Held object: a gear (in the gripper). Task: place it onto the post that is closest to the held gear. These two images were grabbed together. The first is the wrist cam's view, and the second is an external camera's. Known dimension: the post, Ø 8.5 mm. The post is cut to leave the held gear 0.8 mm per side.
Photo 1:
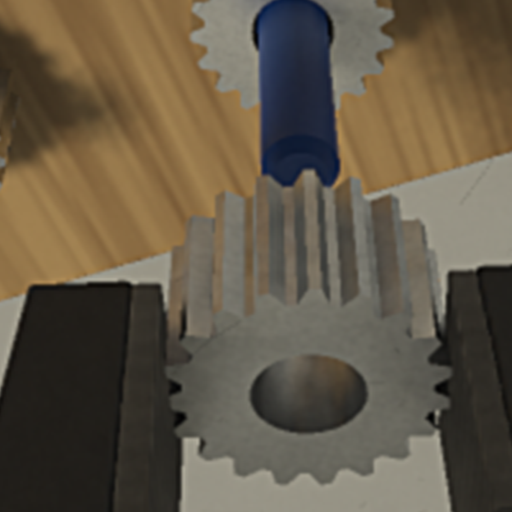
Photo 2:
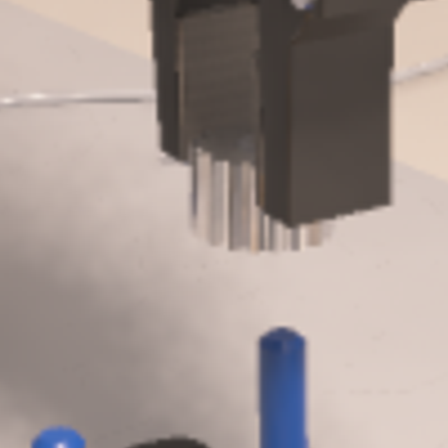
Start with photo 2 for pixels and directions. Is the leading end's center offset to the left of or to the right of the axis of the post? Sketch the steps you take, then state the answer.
Leading end at (263, 227), post at (281, 334)
Gap along the axis ≈ 20.4 mm
Pushed straight on, it lands at (265, 339)
Its miss has a component of 16.6 px left
Scale that way ≈ 5.8 px/mm
Offset = 16.6 / 5.8 = 2.9 mm
=> left
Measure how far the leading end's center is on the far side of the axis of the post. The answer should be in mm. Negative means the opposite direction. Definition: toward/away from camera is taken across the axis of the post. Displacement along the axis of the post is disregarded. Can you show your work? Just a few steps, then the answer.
Photo 2: leading end at (263, 227), post at (281, 334)
Photo 1: leading end at (304, 276), post at (301, 175)
Let g be the gap along the axis, d the offset away from photo 2's camera, and s the offset to the right in photo 2
s ≈ -2.9 mm
In photo 2 it looks 17.9 mm out along the axis: 0.92 g + 0.4 d = 17.9
In photo 1 it looks -0.2 mm across the axis (right is positive): 0.86 d - 0.5 s = -0.2
Solving: g = 20.3 mm, d = -1.9 mm
=> -1.9
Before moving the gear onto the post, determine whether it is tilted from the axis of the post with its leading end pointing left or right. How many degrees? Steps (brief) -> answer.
Leading end at (263, 227)
10 mm back along its center line: (264, 171)
If it were straight, that would be at (262, 172)
The difference has a component of 1.9 px right
At about 5.91 px/mm, that's 1.9 / 5.91 = 0.3 mm
Its rear end leans asin(0.3 / 10) = 2° that way, so its leading end points left
=> 2° left
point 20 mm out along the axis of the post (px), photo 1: (308, 301)
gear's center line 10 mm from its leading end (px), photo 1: (307, 354)
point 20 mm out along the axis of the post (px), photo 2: (280, 225)
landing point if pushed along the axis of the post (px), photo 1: (297, 148)
